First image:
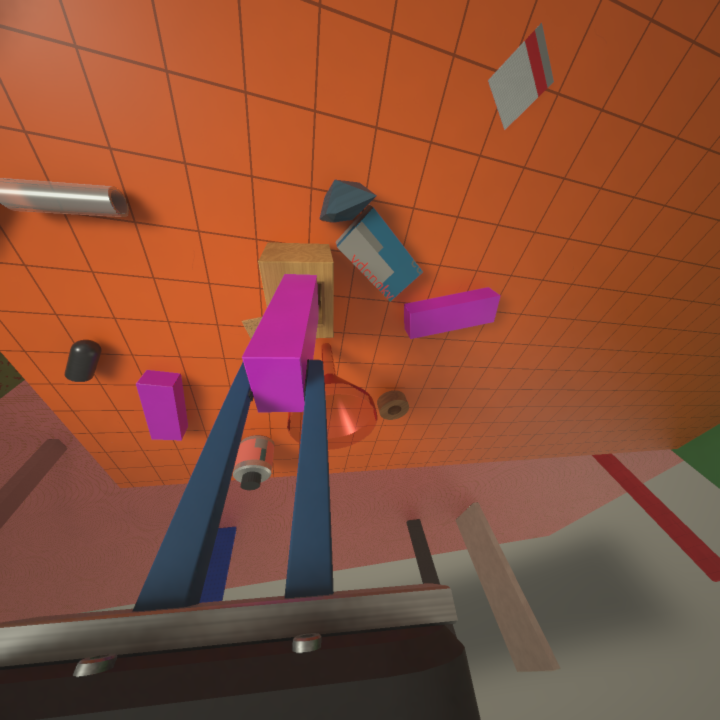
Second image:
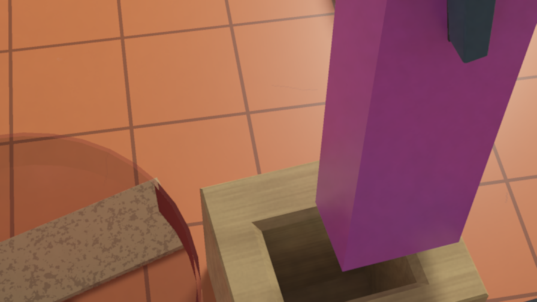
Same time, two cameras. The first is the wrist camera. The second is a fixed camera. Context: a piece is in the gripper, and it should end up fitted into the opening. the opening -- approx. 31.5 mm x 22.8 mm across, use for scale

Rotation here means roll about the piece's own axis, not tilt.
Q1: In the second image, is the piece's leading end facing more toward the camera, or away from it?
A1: away
